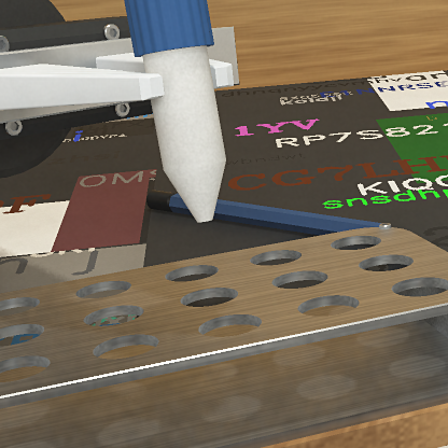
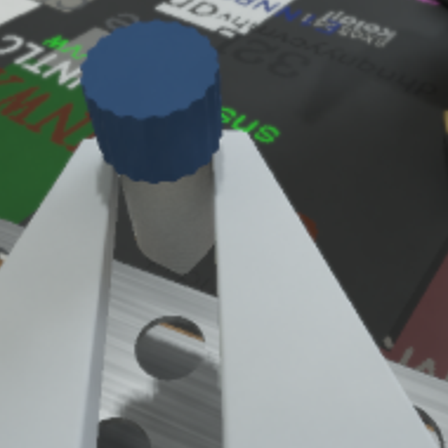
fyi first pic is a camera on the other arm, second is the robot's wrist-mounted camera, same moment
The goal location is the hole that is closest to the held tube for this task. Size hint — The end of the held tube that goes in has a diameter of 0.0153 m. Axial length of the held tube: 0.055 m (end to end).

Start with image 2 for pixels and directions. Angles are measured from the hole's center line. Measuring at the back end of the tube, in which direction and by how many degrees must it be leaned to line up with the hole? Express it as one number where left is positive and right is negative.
-3°

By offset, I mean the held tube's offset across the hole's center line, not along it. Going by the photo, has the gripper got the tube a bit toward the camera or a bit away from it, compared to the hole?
A bit away from the camera, 0.9 mm.

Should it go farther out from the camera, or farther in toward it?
Farther in toward the camera, 0.9 mm.

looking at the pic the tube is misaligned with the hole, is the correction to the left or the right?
to the left

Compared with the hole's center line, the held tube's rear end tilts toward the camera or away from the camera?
toward

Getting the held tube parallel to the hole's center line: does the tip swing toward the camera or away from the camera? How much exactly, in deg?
6 deg toward
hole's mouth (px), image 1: (230, 325)
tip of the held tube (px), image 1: (204, 220)
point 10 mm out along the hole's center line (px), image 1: (225, 288)
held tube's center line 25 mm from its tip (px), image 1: (186, 118)
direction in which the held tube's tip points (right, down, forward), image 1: [0.15, 0.97, 0.17]
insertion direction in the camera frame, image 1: [0.10, 0.96, 0.27]
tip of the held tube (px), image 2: (182, 265)
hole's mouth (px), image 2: (170, 346)
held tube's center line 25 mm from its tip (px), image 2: (170, 193)
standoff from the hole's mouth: 28.9 mm
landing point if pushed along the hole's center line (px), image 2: (188, 340)
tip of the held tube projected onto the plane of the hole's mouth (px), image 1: (220, 331)
